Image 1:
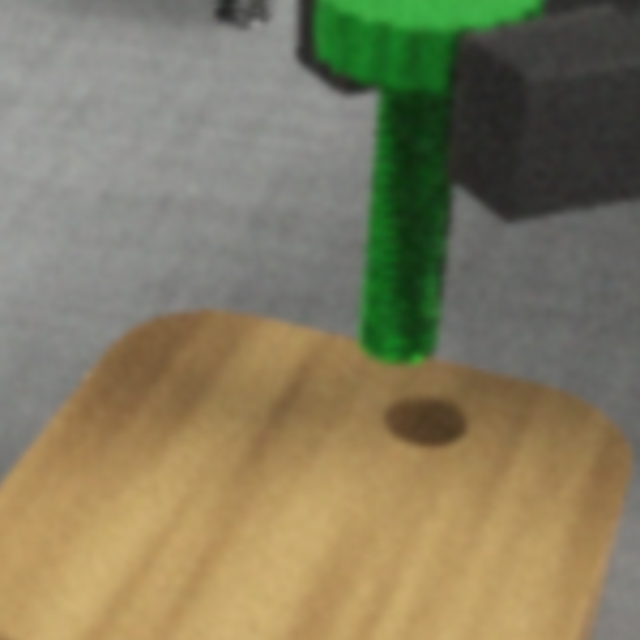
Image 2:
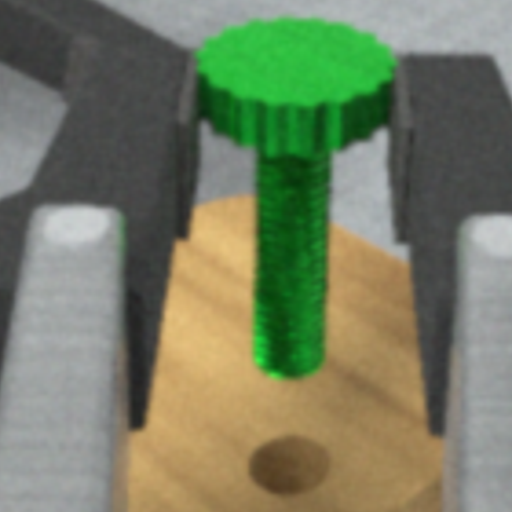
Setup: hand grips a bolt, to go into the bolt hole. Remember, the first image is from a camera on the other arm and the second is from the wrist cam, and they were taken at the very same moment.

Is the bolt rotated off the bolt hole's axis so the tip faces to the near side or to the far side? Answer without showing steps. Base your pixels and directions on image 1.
Near side
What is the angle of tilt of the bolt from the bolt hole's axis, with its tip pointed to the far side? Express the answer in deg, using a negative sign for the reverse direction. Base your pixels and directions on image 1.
-3
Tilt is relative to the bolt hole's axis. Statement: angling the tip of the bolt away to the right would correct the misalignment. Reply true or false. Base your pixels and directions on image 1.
false
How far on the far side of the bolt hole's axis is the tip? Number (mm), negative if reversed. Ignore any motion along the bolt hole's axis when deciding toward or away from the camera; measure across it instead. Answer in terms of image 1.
-2
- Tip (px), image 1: (397, 346)
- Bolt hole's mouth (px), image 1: (425, 421)
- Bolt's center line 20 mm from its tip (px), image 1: (414, 155)
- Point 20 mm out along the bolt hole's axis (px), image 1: (449, 251)
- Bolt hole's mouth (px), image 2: (289, 464)
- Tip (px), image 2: (288, 358)
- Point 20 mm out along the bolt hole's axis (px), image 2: (283, 308)
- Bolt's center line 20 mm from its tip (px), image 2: (292, 195)
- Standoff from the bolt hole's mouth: 10 mm
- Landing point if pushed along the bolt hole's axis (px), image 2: (292, 435)
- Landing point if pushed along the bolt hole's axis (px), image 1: (387, 430)
